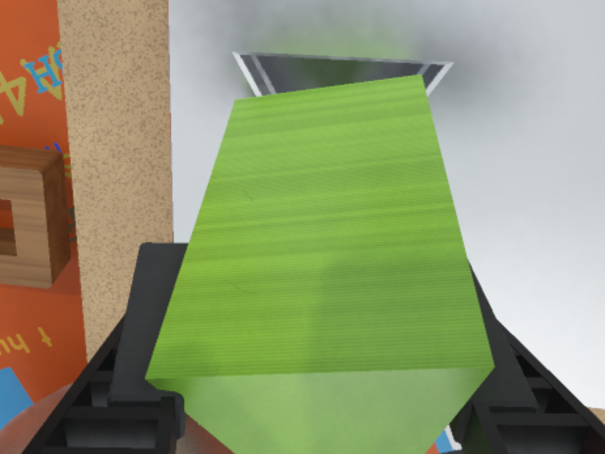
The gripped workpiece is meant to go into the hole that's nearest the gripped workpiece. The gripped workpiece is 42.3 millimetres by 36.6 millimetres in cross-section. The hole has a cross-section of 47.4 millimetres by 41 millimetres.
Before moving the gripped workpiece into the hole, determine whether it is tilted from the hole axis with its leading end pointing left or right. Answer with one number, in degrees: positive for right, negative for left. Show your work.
Leading end at [333, 133]
50 mm back along its center line: [328, 277]
If it were straight, that would be at [331, 240]
The difference has a component of 2.0 px left
At about 6.05 px/mm, that's 2.0 / 6.05 = 0.3 mm
Its tail end leans asin(0.3 / 50) = 0° that way
So: 0

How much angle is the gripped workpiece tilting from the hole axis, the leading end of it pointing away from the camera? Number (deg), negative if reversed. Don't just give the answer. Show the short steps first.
Leading end at [333, 133]
50 mm back along its center line: [328, 277]
If it were straight, that would be at [331, 240]
The difference has a component of 38.6 px away from the camera
At about 5.2 px/mm, that's 38.6 / 5.2 = 7.4 mm
Its tail end leans asin(7.4 / 50) = 9° that way, so its leading end points towards the camera
So: -9

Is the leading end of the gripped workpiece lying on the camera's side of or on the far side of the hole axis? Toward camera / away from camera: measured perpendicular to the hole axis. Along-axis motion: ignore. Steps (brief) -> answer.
Leading end at [333, 133], hole at [335, 116]
Gap along the axis ≈ 3.7 mm
Pushed straight in, it lands at [333, 128]
Its miss has a component of 11.9 px away from the camera
Scale that way ≈ 3.94 px/mm
Offset = 11.9 / 3.94 = 3.0 mm
So: far side

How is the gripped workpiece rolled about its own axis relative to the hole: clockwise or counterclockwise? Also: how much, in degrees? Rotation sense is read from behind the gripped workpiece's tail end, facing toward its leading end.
12° counterclockwise

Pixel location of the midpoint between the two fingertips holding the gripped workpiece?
[300, 262]
